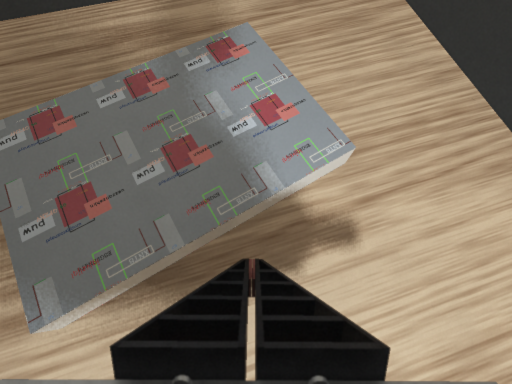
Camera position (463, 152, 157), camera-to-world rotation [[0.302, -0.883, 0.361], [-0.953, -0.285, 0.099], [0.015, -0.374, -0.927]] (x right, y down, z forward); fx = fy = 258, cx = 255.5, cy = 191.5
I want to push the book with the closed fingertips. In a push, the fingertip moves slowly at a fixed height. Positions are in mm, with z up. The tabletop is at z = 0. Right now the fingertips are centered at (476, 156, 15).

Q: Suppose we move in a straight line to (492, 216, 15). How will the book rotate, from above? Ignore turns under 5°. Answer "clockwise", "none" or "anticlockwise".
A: clockwise

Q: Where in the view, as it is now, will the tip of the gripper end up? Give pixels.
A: (161, 206)

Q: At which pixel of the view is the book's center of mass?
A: (171, 147)
